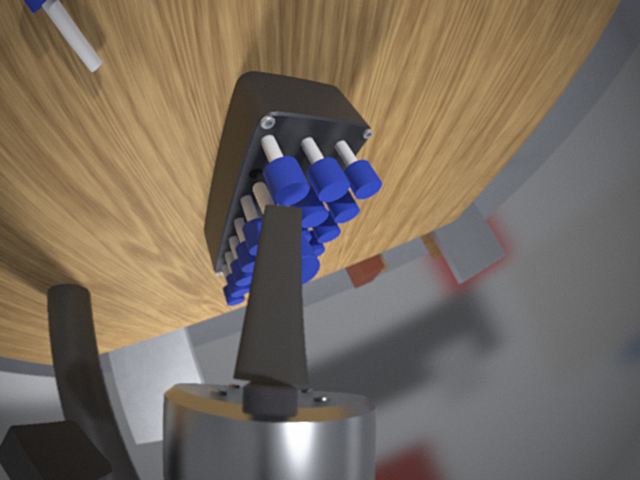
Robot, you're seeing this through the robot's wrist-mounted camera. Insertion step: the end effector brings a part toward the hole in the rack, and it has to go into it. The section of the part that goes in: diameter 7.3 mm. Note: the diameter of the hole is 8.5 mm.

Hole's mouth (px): [255, 173]
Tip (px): [259, 188]
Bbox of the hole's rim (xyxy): [248, 168, 262, 178]
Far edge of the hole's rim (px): [257, 177]
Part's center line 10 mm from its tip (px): [263, 197]
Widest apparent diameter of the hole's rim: 15 px
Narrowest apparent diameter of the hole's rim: 9 px
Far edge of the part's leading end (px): [261, 193]
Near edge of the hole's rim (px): [254, 168]
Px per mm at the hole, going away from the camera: 1.1
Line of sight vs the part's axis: 34°
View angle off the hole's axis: 50°
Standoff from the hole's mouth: 12.9 mm
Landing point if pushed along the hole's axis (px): [253, 171]
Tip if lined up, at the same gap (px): [262, 190]

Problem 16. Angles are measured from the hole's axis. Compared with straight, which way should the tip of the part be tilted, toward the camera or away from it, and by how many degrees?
Toward the camera, 19°

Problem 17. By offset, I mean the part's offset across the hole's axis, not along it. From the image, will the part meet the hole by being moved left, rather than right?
No

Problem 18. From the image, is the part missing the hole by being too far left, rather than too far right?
Yes

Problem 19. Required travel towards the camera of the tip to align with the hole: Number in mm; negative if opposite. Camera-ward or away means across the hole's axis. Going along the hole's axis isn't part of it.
-2.7

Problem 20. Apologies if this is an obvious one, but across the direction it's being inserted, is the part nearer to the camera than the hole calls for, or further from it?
nearer
